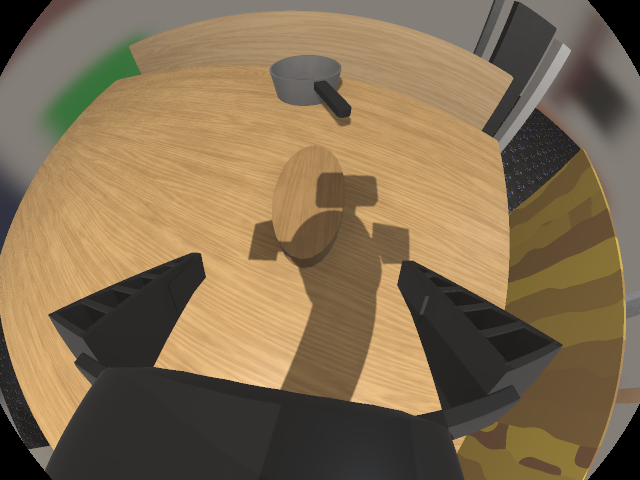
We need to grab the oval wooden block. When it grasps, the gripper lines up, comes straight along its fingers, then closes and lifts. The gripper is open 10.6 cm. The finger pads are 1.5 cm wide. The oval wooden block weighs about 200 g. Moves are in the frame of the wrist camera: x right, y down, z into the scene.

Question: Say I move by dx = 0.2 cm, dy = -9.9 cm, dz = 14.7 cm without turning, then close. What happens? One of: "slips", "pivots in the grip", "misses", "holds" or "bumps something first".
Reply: holds

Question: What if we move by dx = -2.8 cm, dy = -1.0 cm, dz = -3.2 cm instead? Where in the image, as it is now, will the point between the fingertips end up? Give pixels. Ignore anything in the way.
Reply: (218, 255)

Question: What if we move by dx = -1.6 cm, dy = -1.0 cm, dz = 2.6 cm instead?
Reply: (277, 248)

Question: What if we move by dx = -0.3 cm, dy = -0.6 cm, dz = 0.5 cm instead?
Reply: (292, 258)

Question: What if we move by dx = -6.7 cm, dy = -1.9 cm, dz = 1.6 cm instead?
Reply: (198, 235)

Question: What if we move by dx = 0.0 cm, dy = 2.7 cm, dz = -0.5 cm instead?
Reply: (297, 323)

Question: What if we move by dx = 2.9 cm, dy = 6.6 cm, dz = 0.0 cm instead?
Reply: (350, 380)

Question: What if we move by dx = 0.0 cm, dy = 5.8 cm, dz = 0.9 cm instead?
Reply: (301, 362)

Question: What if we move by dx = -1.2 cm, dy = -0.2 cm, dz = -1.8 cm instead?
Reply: (266, 271)
